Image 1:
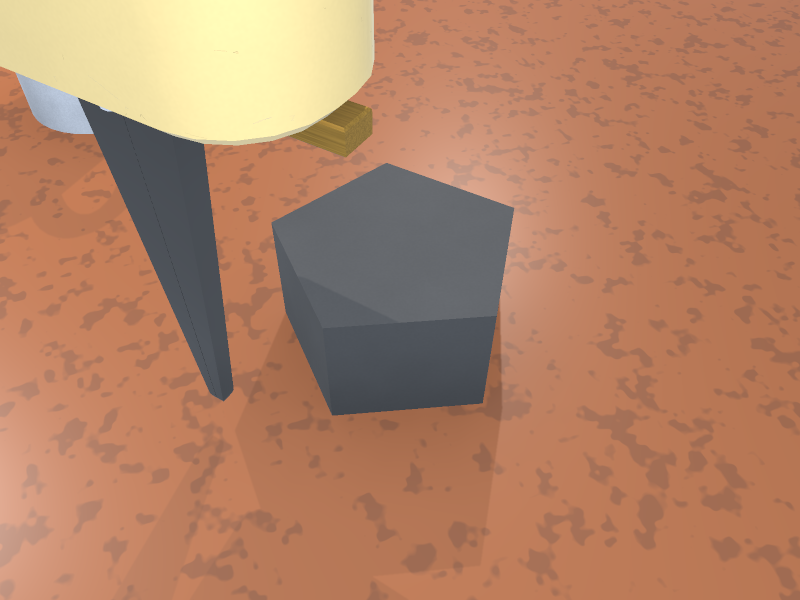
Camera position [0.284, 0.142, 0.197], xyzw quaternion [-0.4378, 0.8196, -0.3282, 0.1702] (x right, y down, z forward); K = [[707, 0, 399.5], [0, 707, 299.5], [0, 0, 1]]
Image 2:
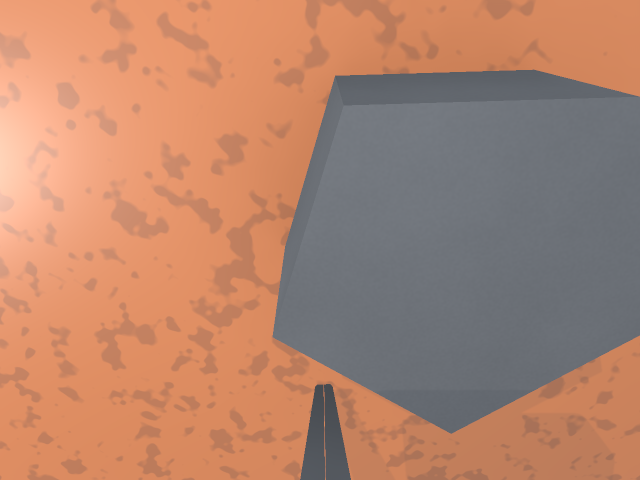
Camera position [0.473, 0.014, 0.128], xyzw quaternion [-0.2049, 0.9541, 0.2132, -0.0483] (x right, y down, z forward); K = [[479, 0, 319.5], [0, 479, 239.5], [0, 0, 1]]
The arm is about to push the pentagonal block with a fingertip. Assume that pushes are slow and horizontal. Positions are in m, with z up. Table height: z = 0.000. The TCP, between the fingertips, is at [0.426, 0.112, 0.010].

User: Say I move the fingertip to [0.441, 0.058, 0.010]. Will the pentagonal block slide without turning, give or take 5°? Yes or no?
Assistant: No
